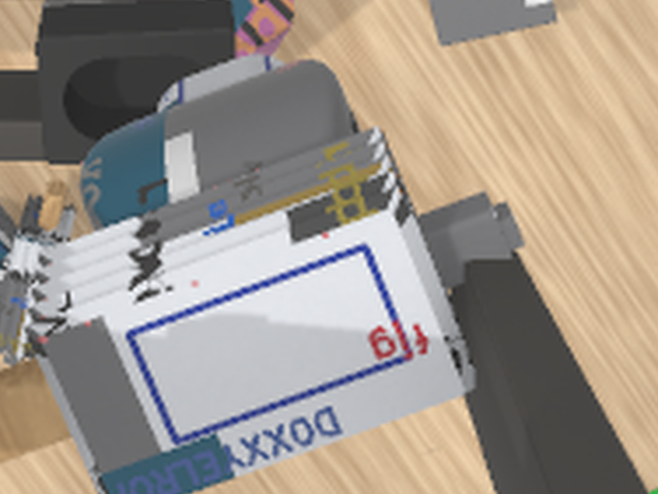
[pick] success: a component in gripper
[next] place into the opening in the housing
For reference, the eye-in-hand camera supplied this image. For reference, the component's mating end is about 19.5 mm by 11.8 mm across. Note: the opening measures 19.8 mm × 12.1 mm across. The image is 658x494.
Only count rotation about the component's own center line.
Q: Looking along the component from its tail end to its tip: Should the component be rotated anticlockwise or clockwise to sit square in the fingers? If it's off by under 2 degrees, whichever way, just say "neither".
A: Clockwise

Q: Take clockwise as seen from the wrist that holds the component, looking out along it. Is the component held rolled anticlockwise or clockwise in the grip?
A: Anticlockwise

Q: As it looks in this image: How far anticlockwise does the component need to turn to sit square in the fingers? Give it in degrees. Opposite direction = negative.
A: -19

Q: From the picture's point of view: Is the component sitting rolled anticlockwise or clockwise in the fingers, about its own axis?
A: Anticlockwise

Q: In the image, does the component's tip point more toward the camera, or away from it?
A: Away
